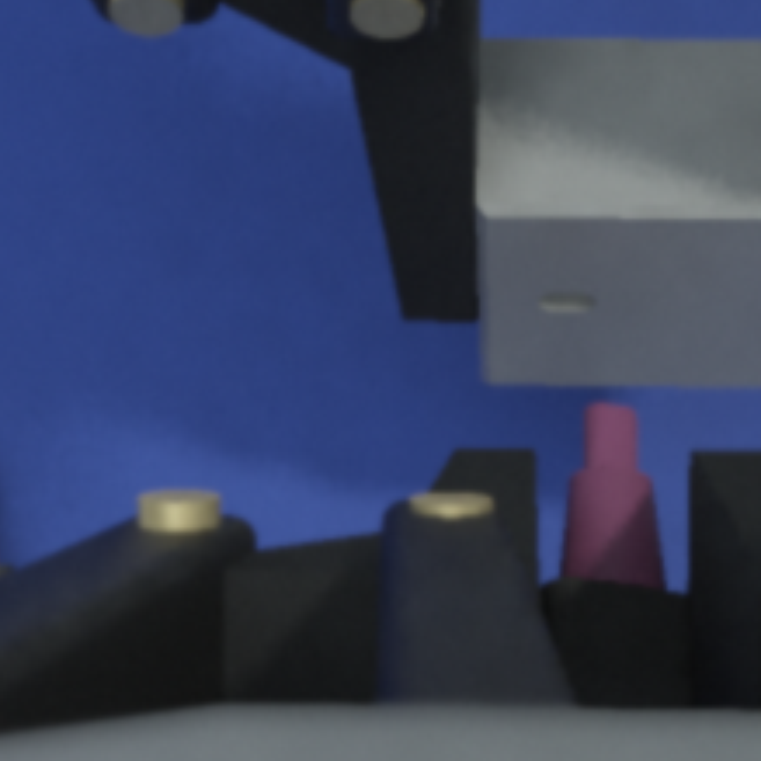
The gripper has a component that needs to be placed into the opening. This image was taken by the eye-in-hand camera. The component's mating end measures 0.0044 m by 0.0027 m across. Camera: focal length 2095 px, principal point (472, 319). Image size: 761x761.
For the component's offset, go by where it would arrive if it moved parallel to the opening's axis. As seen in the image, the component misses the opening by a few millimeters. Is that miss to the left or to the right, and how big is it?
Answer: To the right, 3.4 mm
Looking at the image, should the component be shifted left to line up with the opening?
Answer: Yes
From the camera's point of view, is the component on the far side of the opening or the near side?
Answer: The far side
